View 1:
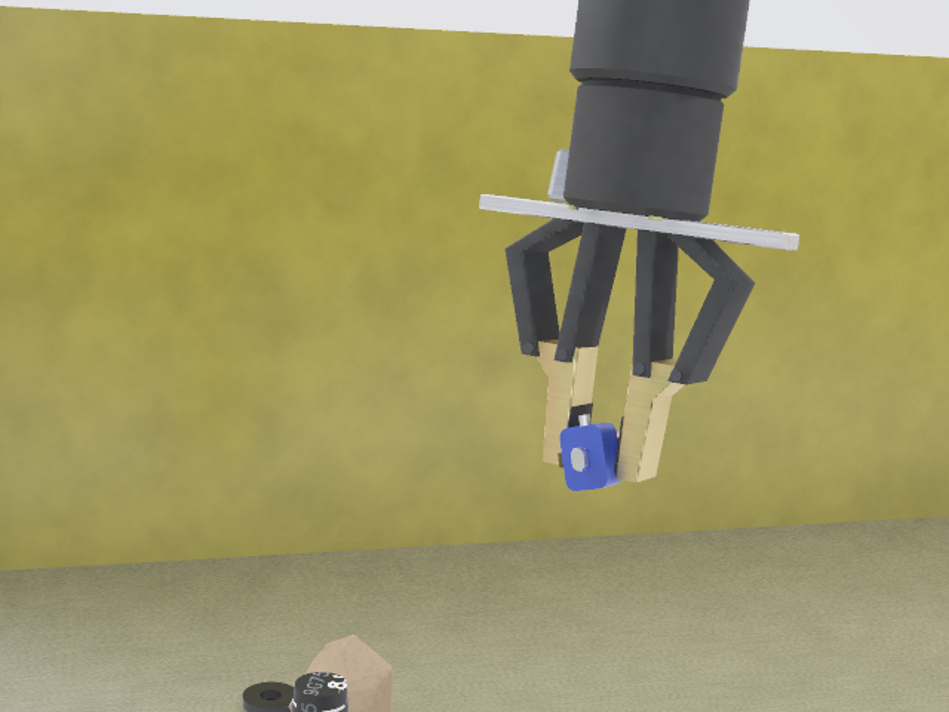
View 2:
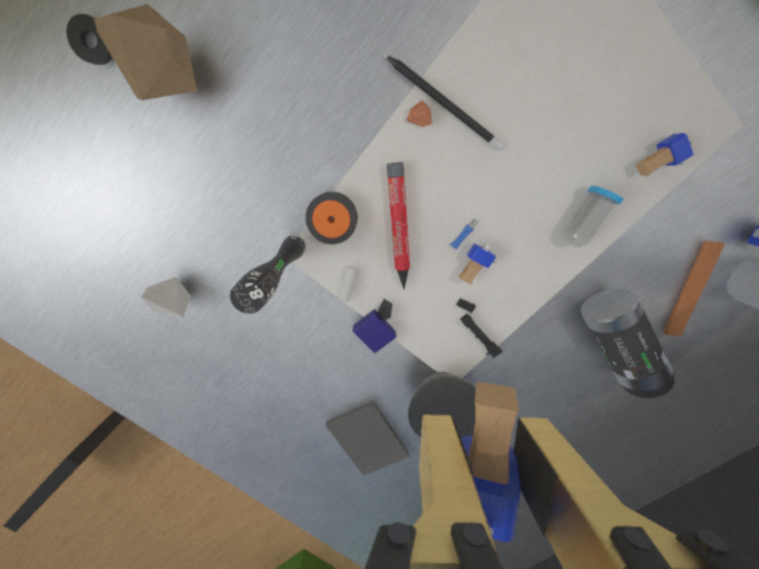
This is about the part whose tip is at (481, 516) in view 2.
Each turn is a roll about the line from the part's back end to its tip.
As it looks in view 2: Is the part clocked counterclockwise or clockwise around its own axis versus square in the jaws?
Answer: Clockwise
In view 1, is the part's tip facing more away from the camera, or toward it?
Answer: Toward
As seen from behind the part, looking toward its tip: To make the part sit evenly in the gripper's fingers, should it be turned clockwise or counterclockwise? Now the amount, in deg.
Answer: Counterclockwise, 17.5°
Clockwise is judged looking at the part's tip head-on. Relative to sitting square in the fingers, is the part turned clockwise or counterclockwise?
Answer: Counterclockwise
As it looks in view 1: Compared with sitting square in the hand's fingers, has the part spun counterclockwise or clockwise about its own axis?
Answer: Counterclockwise
